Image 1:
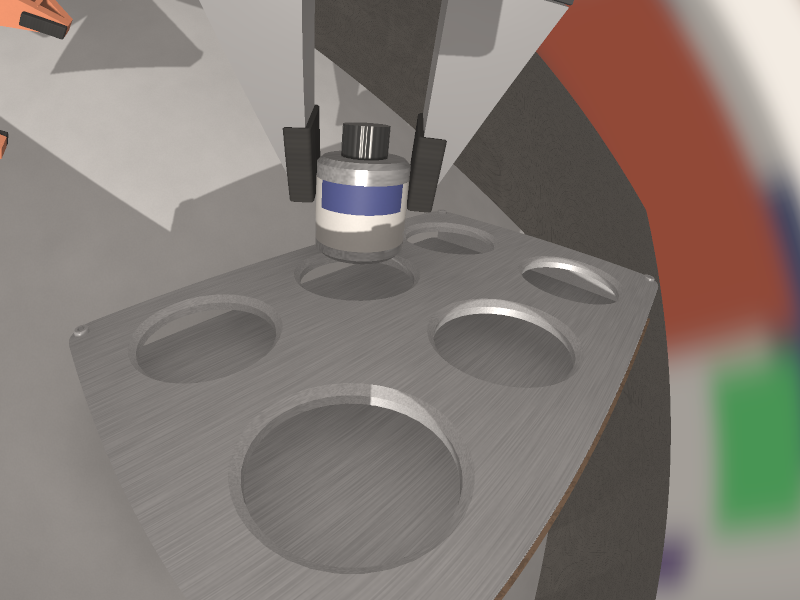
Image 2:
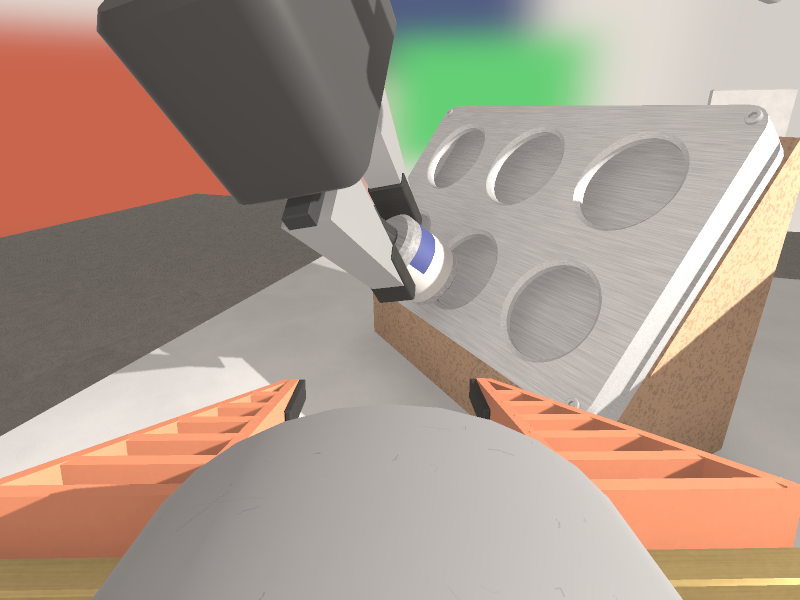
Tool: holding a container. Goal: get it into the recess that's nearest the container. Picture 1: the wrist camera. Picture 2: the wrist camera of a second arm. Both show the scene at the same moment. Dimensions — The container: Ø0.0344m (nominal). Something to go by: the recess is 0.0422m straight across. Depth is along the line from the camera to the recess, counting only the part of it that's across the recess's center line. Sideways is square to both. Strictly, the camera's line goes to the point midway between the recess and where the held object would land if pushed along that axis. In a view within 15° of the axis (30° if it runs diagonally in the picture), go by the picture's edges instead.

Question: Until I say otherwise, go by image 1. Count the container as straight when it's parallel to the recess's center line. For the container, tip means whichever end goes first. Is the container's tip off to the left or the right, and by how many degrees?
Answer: The left, 1.9°

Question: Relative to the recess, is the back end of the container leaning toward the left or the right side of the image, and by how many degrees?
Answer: Toward the right side, 1.9 degrees

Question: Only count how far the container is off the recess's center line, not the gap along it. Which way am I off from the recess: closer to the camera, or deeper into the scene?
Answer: Deeper into the scene.

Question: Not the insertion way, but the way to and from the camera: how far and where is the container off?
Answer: 15.5 mm too far from the camera
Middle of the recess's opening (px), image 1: (357, 271)
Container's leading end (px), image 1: (358, 248)
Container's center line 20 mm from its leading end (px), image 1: (361, 199)
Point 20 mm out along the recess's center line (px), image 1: (358, 218)
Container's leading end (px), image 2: (434, 277)
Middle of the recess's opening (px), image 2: (460, 268)
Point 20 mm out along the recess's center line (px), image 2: (434, 250)
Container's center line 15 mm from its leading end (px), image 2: (415, 264)
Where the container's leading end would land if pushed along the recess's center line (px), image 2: (437, 280)
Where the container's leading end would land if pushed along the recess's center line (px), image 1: (358, 255)
